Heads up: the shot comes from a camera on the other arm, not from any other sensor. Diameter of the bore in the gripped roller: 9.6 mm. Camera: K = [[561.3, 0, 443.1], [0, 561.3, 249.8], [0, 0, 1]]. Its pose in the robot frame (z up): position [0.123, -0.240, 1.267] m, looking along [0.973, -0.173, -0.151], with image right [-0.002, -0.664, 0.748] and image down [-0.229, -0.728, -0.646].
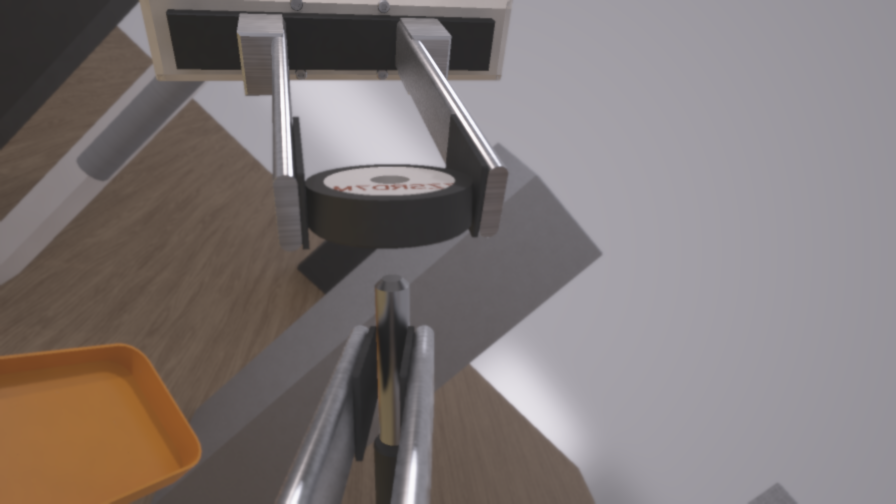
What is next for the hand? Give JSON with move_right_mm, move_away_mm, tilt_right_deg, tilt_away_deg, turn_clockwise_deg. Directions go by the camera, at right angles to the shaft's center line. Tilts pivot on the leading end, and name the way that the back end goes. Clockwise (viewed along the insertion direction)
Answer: {"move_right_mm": 0.0, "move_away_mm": 0.0, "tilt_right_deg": 0, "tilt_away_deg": 0, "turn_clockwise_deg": 0}
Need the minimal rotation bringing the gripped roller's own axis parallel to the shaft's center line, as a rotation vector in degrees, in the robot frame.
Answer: [0, 0, 0]
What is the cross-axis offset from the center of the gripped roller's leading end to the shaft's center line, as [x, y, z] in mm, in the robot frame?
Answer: [0.0, 0.0, 0.0]
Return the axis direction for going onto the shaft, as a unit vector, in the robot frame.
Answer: [0.11, -0.74, -0.67]
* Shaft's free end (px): [391, 278]
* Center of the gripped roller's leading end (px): [390, 223]
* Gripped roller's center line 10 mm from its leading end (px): [390, 183]
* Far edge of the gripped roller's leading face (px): [390, 202]
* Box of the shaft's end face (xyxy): [381, 274, 401, 281]
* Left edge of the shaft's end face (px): [381, 278]
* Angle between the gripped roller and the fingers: 72.6°
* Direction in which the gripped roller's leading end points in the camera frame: [-0.01, 0.94, 0.33]
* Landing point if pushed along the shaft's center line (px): [391, 278]
